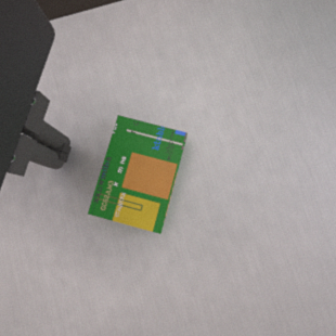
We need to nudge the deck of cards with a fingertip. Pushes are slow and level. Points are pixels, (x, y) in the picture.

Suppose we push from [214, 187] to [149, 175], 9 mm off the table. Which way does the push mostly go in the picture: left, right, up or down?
left

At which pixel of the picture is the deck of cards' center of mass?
[139, 173]

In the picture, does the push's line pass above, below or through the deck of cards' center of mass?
Through it

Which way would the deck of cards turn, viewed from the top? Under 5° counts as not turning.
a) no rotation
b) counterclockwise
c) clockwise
a
